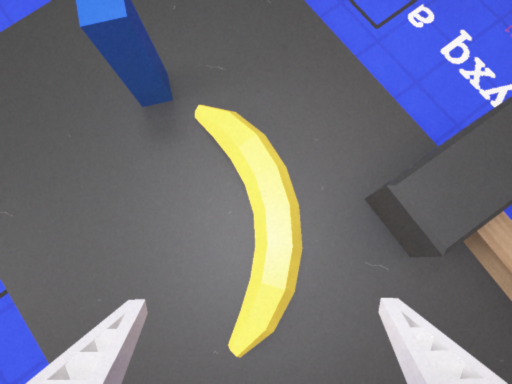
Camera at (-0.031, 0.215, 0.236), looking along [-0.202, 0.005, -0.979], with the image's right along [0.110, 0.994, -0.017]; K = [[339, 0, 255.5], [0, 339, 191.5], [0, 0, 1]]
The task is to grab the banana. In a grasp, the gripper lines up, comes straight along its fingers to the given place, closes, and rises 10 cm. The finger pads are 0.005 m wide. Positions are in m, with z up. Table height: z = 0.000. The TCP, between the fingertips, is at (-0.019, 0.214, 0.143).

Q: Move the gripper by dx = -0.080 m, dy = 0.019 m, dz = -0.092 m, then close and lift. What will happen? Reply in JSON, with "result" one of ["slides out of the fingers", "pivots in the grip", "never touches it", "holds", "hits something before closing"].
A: {"result": "never touches it"}
